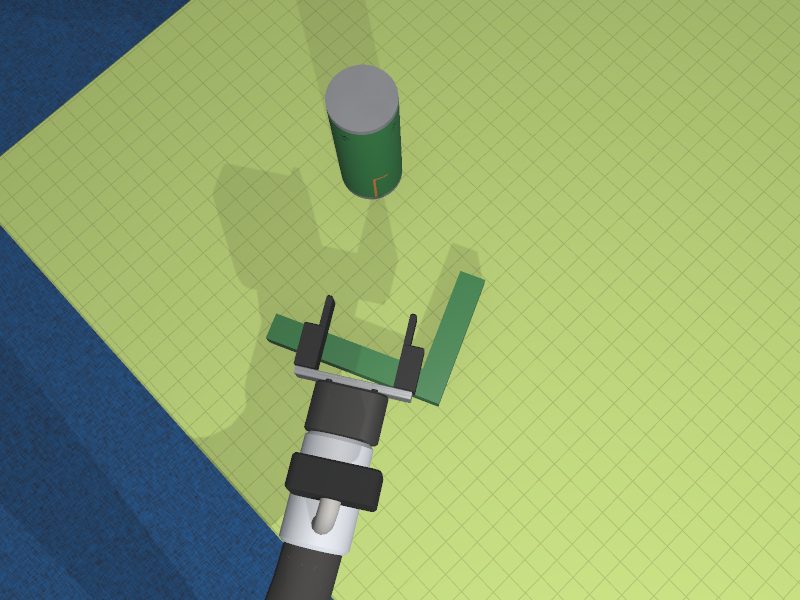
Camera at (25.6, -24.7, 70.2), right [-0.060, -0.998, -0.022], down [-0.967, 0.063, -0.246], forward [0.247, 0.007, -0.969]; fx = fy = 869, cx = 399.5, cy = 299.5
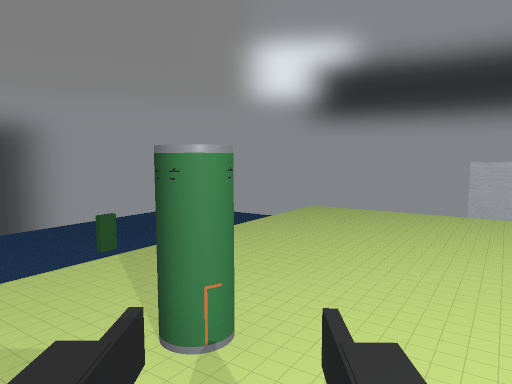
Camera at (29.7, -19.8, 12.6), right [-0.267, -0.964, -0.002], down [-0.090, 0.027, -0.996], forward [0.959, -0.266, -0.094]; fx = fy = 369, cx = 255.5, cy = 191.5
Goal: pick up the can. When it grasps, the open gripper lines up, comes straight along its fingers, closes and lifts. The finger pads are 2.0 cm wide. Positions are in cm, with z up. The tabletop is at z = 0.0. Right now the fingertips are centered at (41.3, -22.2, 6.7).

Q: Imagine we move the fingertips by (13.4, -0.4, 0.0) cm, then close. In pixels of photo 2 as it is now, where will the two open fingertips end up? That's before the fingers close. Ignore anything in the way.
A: (154, 243) and (240, 243)

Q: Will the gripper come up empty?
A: No.

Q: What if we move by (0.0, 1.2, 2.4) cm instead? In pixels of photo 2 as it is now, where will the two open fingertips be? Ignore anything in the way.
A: (103, 266) and (287, 266)

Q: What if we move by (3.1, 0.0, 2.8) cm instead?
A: (144, 233) and (288, 233)

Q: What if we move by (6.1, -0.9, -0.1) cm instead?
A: (166, 278) and (284, 279)
